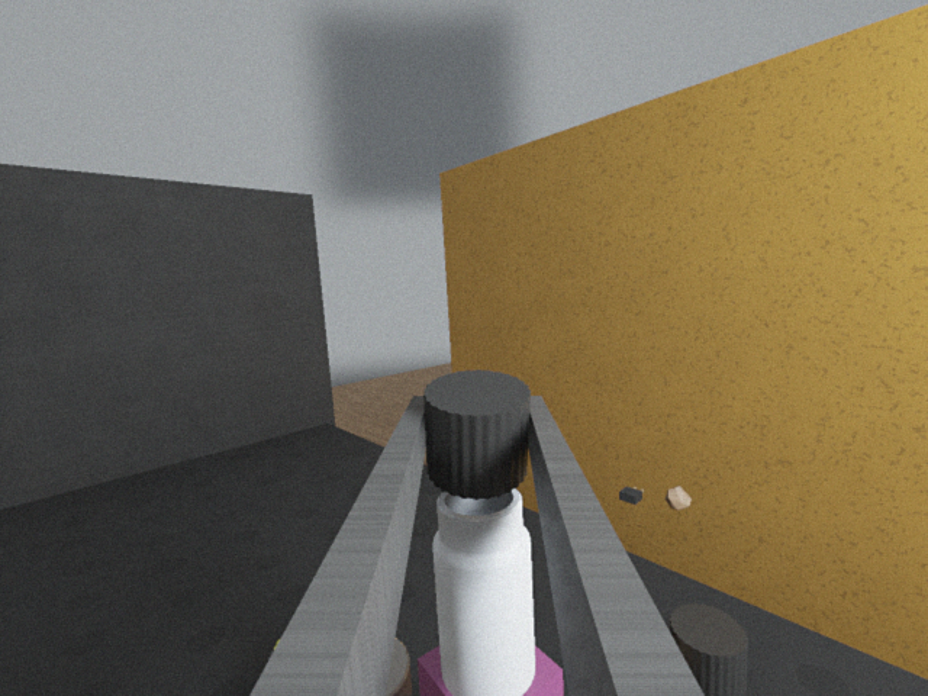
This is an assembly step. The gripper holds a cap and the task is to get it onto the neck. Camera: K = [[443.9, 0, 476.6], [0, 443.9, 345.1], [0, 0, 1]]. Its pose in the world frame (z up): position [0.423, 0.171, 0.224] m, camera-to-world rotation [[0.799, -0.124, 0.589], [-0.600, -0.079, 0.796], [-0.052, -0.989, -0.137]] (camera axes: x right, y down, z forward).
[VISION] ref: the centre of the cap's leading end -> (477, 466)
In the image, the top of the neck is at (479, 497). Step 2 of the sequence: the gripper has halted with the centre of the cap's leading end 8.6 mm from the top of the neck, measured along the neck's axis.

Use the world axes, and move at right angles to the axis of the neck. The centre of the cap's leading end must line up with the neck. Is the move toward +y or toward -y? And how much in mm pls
-y, 6 mm

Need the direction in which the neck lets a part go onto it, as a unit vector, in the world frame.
[0.00, 0.00, -1.00]
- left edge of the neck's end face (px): (438, 500)

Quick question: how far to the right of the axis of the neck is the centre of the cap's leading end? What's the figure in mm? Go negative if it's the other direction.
0
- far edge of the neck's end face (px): (478, 480)

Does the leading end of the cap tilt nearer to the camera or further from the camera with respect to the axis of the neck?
further

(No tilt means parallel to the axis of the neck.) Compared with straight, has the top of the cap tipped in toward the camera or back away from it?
It has tipped 12 degrees in toward the camera.
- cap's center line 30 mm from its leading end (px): (477, 394)
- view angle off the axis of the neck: 63 degrees

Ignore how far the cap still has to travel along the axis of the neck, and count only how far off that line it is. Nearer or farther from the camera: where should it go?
nearer

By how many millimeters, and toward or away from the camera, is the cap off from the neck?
7 mm away from the camera.

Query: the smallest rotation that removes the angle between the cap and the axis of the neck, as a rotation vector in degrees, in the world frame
[-11, 5, 0]
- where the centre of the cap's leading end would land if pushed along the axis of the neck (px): (478, 488)

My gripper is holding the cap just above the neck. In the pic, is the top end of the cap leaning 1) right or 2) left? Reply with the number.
1

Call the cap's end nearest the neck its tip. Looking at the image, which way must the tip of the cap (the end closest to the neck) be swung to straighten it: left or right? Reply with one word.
right

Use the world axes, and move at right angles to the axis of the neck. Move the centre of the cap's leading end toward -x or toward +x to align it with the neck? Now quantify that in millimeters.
-x, 4 mm
